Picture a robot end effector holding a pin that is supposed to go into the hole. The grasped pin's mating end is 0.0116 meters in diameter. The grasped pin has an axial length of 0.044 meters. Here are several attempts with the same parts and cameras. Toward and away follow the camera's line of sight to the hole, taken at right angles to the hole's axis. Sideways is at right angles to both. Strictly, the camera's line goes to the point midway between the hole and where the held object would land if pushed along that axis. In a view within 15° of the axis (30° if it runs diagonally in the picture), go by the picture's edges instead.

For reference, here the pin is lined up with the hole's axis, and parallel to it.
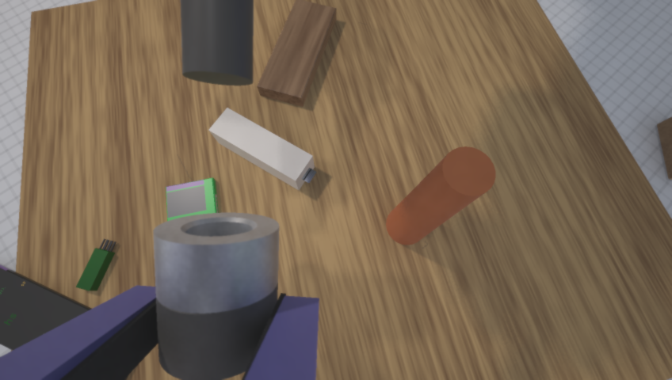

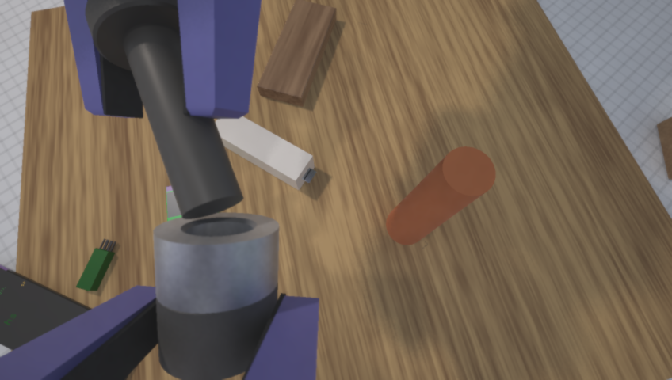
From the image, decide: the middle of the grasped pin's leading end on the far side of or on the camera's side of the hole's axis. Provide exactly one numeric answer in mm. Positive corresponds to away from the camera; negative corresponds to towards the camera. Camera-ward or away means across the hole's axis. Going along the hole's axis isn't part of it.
2.2
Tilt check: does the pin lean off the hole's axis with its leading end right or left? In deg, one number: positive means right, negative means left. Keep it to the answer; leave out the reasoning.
17
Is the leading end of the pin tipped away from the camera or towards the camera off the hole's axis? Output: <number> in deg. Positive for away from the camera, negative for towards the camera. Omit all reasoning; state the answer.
-25

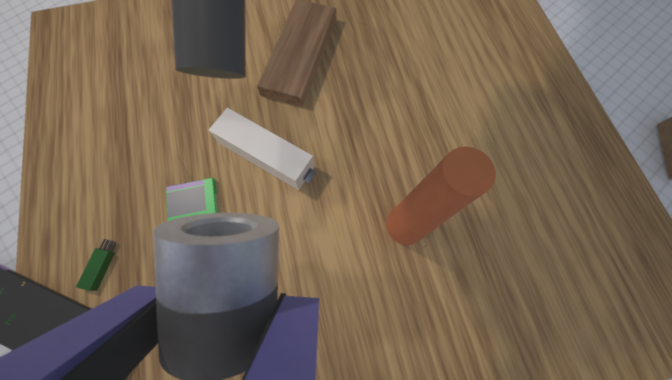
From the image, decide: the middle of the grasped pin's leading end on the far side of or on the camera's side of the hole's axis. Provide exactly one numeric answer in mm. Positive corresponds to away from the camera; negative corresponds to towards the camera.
1.1
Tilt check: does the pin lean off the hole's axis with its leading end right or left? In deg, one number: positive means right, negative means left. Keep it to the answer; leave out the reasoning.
1
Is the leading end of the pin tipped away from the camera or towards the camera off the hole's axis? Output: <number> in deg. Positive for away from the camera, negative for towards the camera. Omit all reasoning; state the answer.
3

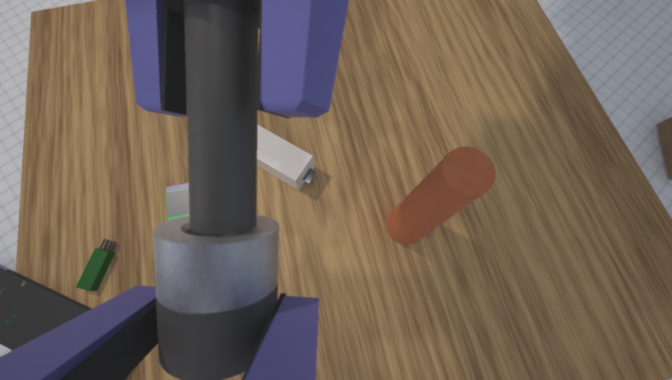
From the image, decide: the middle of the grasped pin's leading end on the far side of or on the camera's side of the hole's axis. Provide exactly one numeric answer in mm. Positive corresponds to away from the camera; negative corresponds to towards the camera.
-1.7
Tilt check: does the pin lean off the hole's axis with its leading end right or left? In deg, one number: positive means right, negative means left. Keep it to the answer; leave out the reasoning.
0
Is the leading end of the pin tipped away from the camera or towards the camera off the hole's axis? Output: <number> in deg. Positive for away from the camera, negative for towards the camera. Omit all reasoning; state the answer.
0

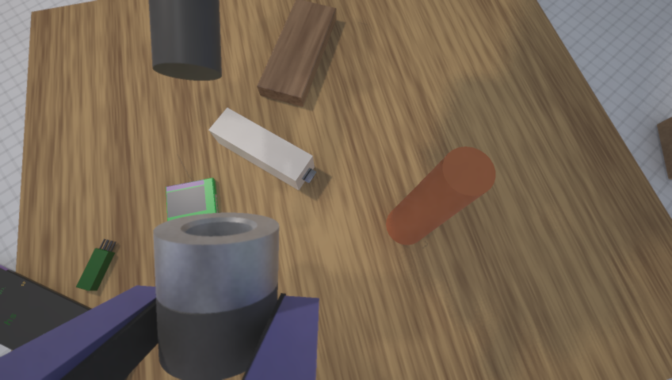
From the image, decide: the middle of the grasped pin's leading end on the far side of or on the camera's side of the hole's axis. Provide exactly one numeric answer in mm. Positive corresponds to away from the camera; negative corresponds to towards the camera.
5.6
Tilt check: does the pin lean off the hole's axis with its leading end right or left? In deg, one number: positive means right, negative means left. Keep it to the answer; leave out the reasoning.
1
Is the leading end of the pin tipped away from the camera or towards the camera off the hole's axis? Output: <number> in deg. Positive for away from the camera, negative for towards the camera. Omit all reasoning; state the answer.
-4

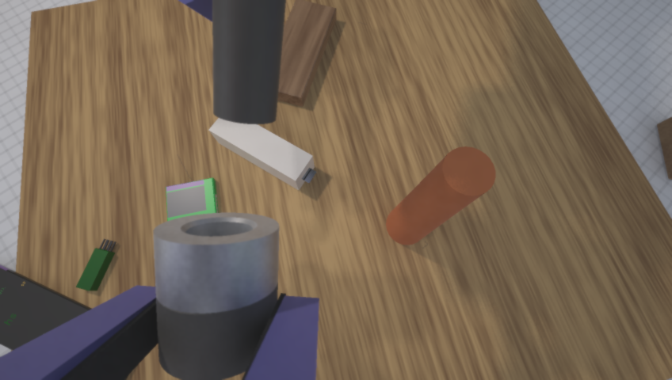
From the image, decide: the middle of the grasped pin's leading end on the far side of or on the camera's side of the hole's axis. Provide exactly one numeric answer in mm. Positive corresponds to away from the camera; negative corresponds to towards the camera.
2.6
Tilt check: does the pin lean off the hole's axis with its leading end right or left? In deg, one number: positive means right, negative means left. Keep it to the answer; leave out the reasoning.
-1
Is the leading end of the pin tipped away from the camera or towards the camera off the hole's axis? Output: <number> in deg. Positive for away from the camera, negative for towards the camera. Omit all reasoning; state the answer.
19

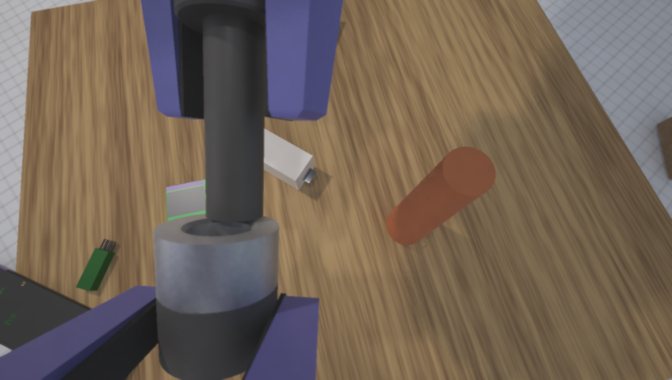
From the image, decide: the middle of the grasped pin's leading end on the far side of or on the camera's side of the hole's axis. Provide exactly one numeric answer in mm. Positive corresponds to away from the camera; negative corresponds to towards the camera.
6.4
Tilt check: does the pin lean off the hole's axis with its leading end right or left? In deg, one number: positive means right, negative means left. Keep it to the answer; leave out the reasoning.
0
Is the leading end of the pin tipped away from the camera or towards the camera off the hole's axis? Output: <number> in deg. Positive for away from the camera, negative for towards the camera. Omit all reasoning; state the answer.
0

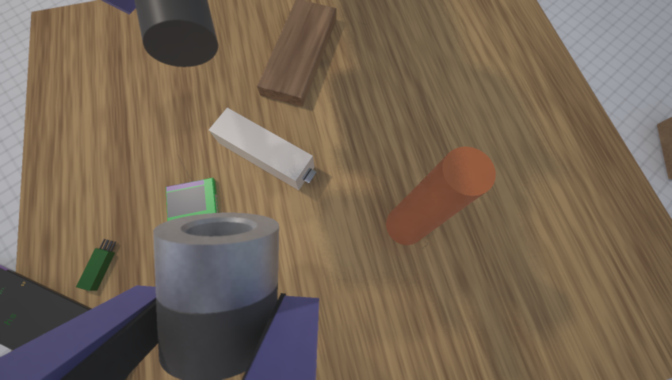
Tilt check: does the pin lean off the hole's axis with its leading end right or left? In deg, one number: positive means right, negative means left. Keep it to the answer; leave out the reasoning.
10
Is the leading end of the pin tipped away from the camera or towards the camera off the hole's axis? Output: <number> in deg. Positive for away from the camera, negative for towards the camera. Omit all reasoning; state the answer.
-24
